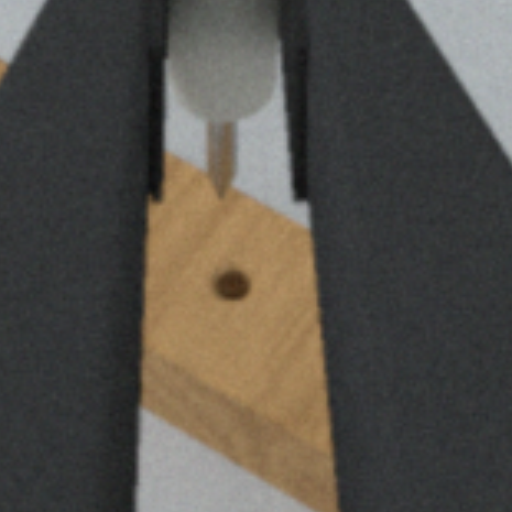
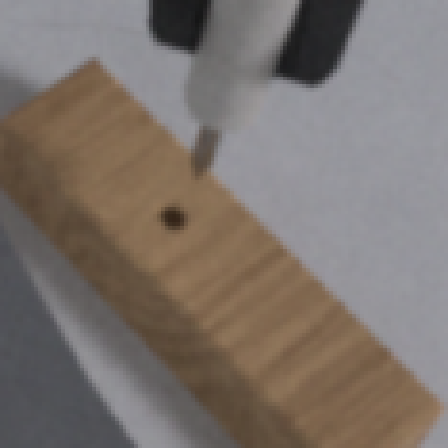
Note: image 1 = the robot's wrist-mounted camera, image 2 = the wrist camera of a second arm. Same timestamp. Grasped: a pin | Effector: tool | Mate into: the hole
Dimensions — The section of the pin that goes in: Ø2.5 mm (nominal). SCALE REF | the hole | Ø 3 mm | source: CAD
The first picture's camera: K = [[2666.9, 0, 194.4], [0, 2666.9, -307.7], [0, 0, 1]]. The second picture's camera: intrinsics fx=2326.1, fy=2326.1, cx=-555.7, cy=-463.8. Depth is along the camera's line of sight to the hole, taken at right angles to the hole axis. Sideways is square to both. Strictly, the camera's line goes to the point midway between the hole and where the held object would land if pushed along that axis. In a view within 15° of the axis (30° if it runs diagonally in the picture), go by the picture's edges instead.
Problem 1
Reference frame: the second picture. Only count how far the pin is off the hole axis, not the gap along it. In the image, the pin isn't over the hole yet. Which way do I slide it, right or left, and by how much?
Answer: Left, 0.7 mm
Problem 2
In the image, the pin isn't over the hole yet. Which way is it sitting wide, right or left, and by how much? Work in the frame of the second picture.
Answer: Right, 0.7 mm
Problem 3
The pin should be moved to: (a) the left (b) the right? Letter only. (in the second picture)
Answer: a
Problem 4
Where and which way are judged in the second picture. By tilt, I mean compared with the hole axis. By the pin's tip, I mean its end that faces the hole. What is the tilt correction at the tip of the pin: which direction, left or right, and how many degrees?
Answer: Left, 3°
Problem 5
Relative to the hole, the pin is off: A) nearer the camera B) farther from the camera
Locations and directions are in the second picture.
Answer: A
